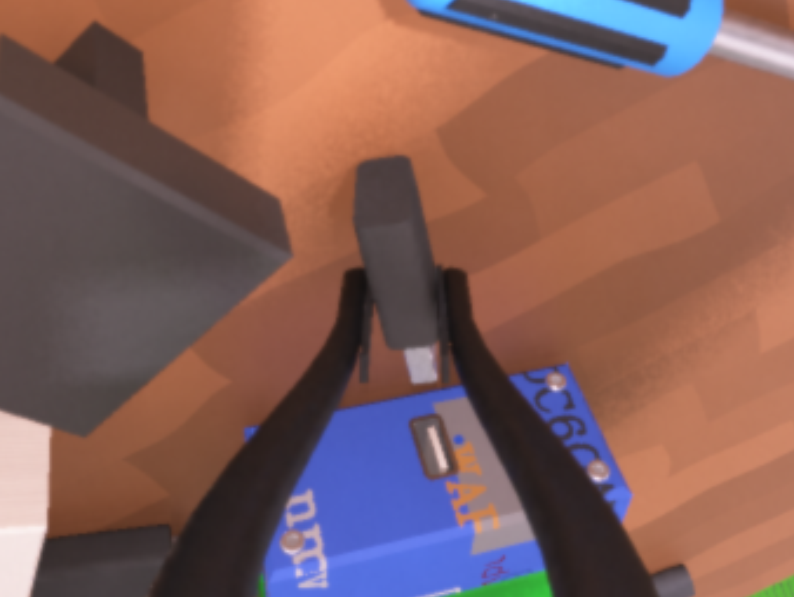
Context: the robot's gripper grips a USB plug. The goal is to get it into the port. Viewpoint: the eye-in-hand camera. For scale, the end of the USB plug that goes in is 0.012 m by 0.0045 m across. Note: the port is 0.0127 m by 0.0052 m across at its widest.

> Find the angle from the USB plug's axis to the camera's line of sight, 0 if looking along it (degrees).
41
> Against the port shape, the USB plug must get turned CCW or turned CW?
CCW
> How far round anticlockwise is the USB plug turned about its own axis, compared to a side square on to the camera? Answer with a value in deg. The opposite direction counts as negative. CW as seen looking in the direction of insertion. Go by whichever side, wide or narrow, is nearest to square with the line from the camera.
-10
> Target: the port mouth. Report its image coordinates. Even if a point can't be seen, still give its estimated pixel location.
(433, 445)
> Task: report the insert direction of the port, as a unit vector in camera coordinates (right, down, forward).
[-0.06, 0.78, 0.62]
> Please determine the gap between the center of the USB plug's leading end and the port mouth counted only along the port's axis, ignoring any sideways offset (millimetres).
29.7
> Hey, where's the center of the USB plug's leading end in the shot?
(424, 357)
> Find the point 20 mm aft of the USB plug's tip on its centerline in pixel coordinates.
(405, 280)
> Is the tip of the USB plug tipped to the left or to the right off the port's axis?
Right
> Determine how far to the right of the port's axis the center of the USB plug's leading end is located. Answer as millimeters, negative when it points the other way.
-3.7
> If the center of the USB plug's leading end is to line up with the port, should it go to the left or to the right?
Right
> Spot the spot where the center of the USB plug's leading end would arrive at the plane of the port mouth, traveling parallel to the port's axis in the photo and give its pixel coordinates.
(414, 449)
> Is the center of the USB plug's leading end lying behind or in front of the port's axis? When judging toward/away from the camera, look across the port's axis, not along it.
In front
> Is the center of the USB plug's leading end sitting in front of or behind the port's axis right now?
In front
